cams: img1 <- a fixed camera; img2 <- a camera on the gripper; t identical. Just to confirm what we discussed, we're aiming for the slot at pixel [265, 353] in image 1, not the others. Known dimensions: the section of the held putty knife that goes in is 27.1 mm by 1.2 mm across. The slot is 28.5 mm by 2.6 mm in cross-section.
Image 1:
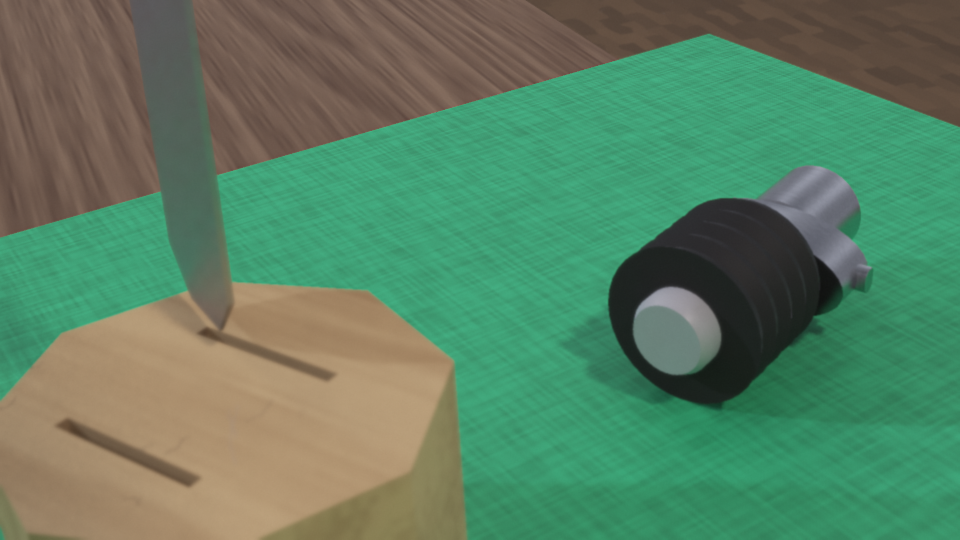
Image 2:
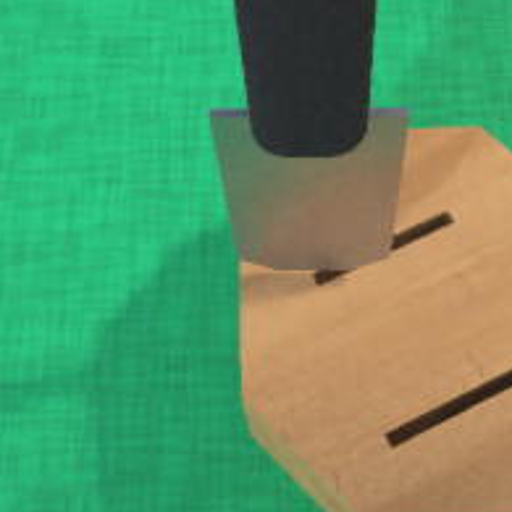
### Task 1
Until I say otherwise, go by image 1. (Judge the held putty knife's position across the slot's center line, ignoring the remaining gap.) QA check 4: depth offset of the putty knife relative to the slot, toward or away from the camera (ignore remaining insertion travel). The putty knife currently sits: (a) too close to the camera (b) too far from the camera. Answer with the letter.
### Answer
b

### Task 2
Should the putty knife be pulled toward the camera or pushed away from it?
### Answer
pulled

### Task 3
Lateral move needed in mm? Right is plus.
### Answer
8.2 mm

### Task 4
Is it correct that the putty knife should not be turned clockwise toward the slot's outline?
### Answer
Yes

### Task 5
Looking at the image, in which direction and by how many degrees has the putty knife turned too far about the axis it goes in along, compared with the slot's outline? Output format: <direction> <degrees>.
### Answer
clockwise 25
